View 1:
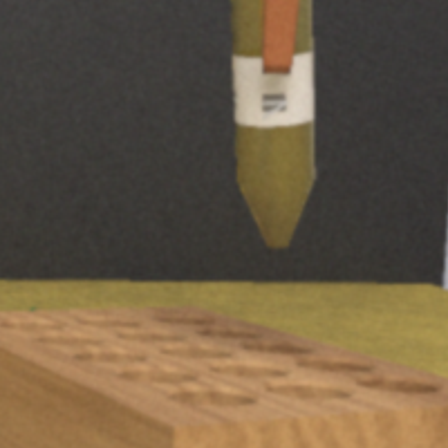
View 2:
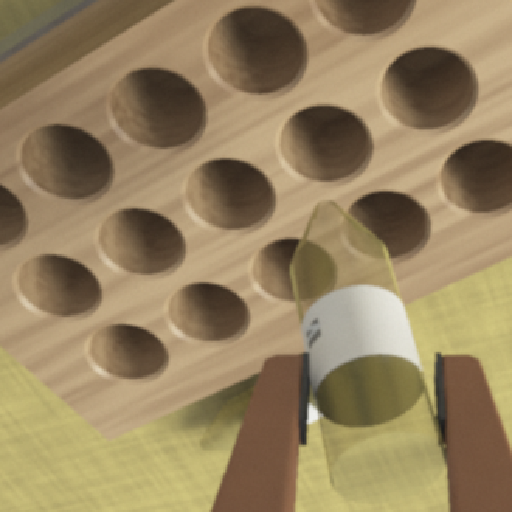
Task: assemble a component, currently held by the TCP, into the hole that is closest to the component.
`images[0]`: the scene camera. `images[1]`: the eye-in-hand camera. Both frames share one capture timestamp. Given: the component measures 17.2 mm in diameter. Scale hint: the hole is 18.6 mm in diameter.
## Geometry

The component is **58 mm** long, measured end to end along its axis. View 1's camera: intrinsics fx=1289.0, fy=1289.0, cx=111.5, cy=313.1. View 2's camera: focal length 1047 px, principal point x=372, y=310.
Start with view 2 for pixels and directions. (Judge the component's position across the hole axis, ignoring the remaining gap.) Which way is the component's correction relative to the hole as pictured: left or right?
Left
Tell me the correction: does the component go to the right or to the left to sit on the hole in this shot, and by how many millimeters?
To the left, 1 millimeter
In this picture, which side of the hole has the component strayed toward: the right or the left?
It has strayed toward the right.
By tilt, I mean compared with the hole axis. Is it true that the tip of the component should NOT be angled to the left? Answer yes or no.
yes
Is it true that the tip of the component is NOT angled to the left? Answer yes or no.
no
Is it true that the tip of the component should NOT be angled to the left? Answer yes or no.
yes
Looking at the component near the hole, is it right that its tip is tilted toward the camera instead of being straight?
Yes
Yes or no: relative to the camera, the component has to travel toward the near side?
No
